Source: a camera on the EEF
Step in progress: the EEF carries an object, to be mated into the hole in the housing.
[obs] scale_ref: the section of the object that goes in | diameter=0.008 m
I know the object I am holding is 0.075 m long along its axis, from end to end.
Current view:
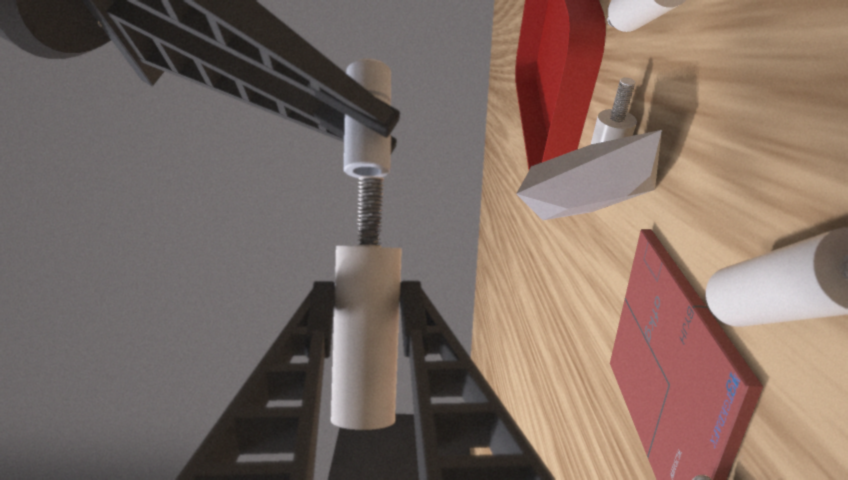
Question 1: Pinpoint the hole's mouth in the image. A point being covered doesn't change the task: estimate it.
(367, 171)
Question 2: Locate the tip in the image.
(371, 177)
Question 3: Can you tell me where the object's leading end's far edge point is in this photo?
(371, 179)
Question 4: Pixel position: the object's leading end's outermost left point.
(359, 177)
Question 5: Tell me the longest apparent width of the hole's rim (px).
29
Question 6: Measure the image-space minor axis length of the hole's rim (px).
10
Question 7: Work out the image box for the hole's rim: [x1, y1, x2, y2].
[352, 166, 381, 176]
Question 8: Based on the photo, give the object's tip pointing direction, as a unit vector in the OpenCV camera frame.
[0.03, -1.00, 0.03]
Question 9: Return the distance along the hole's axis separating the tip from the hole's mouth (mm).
2.0
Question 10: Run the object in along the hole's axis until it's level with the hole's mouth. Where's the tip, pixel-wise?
(371, 171)
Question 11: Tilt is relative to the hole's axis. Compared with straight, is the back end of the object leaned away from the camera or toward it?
Away from the camera
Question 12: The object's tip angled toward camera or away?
toward
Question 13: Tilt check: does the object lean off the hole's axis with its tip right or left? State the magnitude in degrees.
1° right
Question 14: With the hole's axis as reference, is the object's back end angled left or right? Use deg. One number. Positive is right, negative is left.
-1
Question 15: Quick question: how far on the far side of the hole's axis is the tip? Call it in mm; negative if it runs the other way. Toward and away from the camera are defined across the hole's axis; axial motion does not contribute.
-0.1
